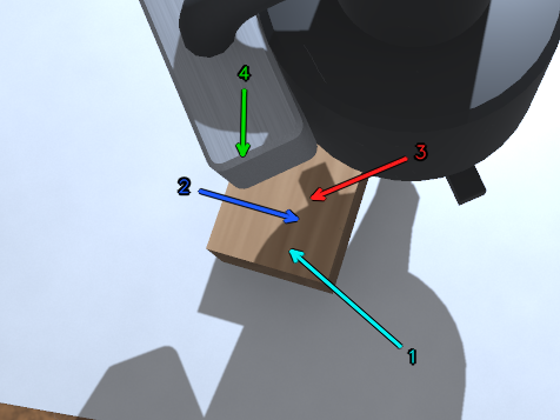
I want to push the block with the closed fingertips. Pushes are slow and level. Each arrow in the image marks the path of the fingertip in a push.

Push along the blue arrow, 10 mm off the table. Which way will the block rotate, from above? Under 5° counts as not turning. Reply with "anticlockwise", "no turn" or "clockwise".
anticlockwise
